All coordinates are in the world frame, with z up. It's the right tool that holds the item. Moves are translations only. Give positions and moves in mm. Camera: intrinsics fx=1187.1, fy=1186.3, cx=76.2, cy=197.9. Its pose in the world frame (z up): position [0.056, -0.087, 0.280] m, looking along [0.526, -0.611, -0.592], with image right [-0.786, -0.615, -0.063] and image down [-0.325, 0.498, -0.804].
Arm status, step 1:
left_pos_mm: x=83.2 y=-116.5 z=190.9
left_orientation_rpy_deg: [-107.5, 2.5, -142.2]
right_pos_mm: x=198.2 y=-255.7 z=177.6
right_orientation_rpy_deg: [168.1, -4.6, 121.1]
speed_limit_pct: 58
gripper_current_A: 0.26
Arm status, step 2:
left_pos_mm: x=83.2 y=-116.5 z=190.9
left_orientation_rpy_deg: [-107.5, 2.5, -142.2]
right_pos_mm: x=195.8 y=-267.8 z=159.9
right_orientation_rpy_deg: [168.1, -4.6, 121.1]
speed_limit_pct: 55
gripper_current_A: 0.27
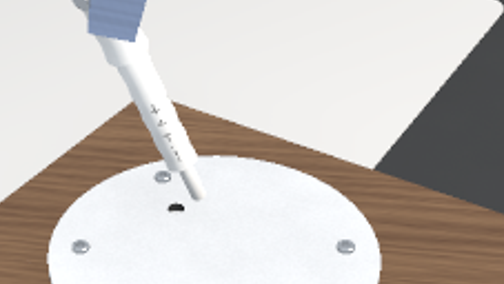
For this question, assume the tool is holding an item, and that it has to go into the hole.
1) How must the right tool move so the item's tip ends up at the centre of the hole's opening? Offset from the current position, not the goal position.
x=3.5 y=4.9 z=-2.3
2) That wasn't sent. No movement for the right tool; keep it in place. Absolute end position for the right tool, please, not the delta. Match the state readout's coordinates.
x=195.8 y=-267.8 z=159.9
